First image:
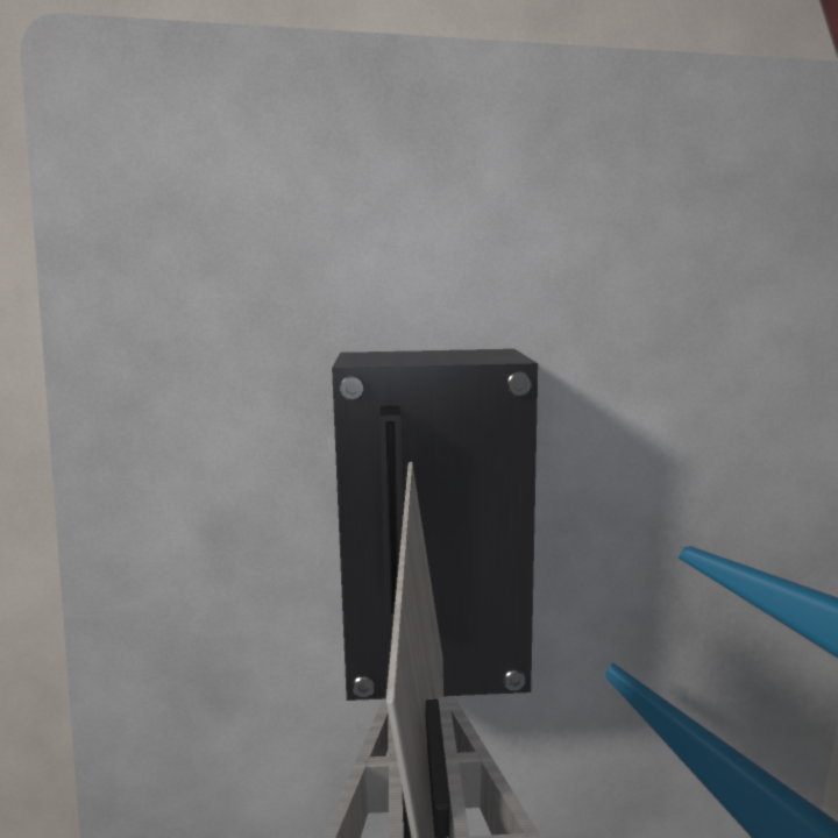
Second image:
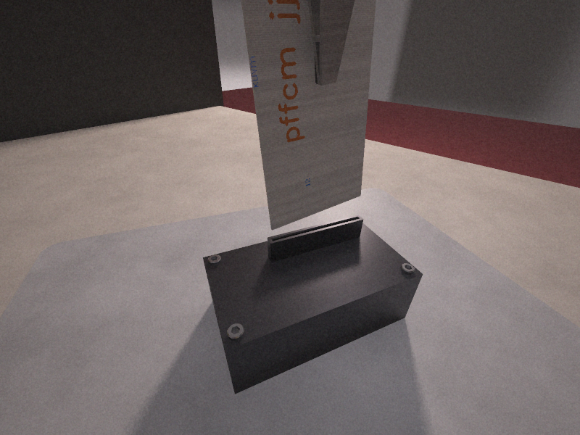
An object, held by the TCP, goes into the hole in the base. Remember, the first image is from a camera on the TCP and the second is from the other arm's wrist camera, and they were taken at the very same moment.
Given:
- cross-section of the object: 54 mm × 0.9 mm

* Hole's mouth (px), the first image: (392, 521)
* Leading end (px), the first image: (426, 563)
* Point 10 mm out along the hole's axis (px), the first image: (393, 535)
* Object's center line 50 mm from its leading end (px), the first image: (424, 694)
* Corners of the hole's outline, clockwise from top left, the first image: (387, 426), (393, 426), (397, 611), (392, 611)
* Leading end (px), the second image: (319, 211)
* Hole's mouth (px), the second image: (318, 227)
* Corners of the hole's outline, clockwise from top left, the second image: (273, 238), (356, 217), (357, 218), (274, 239)
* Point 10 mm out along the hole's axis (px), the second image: (319, 212)
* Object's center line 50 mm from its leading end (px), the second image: (318, 102)
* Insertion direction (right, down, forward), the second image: [-0.02, 0.83, 0.55]
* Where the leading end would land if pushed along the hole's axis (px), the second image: (317, 238)
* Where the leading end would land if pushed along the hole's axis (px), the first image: (422, 538)

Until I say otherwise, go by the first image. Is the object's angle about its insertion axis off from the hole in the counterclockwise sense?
Yes.

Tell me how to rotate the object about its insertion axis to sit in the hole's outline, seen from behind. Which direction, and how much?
Clockwise, 7 degrees

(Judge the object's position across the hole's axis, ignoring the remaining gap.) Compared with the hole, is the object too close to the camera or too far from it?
Too far

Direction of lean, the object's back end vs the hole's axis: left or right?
Left

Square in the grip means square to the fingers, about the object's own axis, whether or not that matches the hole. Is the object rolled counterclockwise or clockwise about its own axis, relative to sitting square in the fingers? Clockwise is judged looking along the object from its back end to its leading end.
Counterclockwise

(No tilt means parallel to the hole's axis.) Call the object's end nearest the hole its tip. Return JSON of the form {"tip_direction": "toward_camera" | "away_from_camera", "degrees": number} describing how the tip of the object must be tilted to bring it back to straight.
{"tip_direction": "away_from_camera", "degrees": 4}

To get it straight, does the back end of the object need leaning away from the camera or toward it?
Toward the camera

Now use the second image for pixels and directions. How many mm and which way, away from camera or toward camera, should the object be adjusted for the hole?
9 mm away from the camera.

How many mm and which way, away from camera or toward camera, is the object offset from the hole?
9 mm toward the camera.
